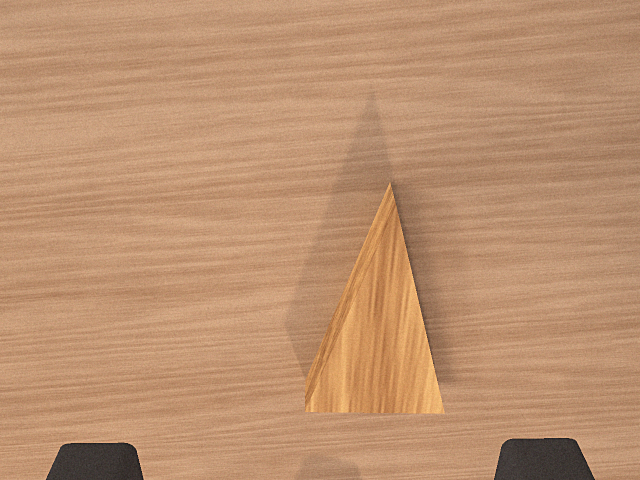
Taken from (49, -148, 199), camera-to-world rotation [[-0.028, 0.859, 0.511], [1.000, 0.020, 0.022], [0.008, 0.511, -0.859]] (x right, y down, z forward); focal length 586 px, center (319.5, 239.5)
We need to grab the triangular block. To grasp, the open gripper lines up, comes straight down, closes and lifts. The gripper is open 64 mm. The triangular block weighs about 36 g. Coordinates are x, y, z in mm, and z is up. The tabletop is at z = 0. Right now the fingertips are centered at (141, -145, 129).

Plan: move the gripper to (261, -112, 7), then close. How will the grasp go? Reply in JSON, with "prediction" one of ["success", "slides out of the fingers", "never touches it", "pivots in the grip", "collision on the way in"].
{"prediction": "never touches it"}

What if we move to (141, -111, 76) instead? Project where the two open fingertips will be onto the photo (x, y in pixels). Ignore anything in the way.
(323, 303) and (566, 301)

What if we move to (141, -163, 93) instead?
(102, 343) and (374, 341)

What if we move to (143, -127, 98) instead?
(253, 369) and (531, 366)

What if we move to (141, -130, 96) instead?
(245, 355) and (520, 352)
